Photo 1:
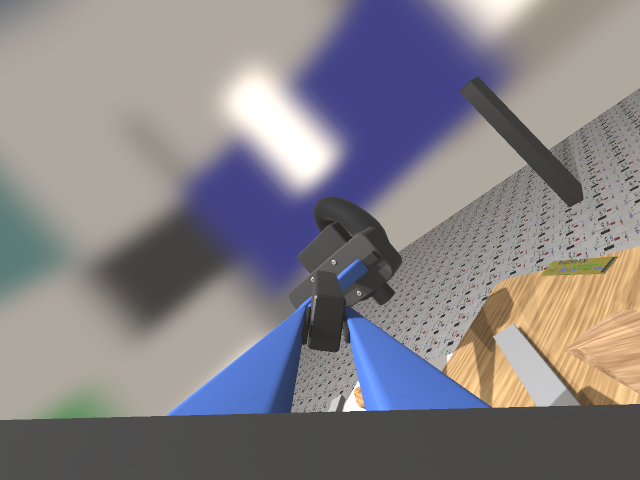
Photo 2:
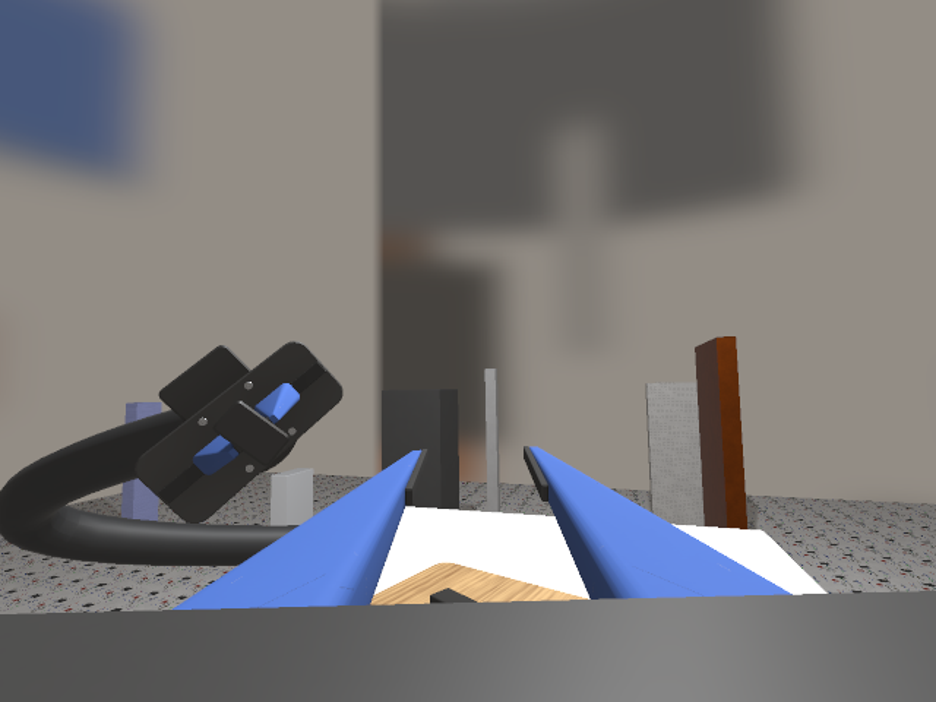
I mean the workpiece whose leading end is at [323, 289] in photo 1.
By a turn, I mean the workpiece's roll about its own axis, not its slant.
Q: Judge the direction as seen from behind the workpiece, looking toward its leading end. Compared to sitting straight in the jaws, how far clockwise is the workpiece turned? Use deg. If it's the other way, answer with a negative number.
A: +9
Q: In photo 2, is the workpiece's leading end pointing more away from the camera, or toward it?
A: toward
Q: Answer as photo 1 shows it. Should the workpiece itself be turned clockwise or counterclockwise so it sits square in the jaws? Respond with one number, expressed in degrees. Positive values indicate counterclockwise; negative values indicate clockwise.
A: +9
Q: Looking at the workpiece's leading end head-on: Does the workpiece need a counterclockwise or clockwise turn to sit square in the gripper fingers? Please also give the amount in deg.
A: 9° clockwise
